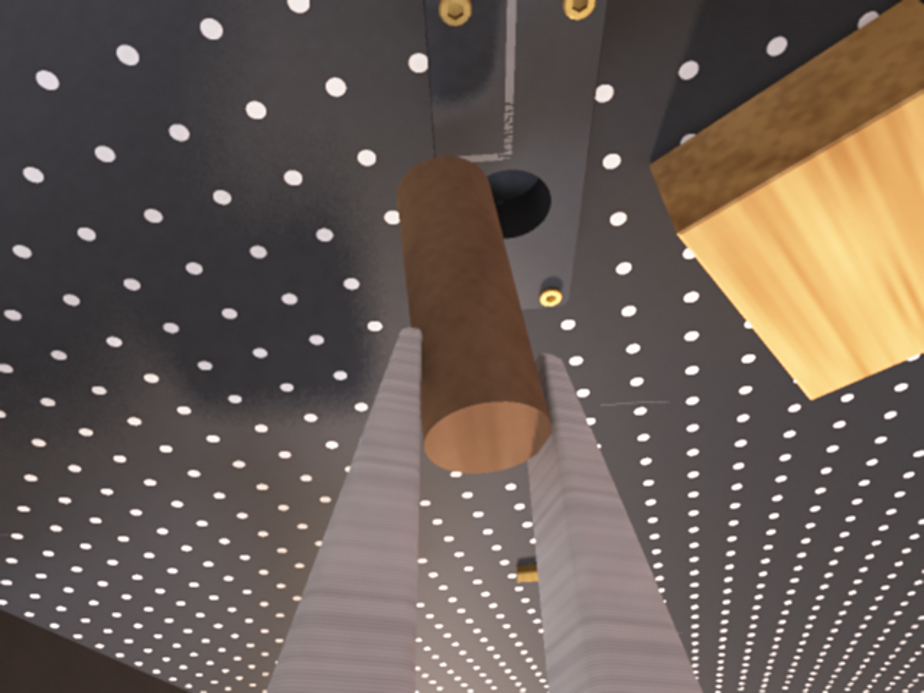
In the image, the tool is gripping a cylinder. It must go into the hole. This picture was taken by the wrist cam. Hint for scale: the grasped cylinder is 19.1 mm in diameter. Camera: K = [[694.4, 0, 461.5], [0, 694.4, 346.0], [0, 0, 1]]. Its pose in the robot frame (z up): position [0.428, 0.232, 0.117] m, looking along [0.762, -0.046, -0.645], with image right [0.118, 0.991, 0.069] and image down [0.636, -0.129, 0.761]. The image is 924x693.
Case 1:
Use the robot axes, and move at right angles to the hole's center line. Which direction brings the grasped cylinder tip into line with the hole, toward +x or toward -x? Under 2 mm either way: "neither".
+x
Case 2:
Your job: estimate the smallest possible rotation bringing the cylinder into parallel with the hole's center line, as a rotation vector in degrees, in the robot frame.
[4, 0, 0]
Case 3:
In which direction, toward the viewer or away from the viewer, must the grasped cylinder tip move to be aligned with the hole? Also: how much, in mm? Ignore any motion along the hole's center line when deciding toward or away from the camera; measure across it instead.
away, 13 mm
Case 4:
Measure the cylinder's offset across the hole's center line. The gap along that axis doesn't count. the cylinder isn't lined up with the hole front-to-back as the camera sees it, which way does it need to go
back, away from the camera
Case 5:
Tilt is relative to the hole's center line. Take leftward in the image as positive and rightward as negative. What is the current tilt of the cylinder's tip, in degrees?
4°
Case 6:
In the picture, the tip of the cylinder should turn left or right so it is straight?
right
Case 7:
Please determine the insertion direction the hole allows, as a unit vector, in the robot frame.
[0.00, 0.00, -1.00]
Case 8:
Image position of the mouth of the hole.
(508, 205)
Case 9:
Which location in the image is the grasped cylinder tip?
(443, 196)
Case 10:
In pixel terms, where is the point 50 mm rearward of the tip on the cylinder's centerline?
(479, 393)
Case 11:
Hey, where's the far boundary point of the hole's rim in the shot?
(511, 238)
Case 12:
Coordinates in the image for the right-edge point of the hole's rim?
(551, 199)
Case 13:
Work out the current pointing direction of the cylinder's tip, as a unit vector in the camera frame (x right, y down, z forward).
[-0.13, -0.76, 0.64]
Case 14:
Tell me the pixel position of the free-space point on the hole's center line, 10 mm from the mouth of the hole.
(513, 234)
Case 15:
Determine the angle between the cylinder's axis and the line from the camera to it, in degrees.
38°
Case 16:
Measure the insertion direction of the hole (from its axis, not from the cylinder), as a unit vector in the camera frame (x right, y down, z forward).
[-0.07, -0.76, 0.65]
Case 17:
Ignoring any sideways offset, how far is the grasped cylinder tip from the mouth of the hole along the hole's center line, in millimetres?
10 mm
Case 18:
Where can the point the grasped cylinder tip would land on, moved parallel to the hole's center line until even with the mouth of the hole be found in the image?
(441, 165)
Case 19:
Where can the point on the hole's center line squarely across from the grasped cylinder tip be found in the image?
(513, 236)
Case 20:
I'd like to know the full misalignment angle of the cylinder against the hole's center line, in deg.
4°
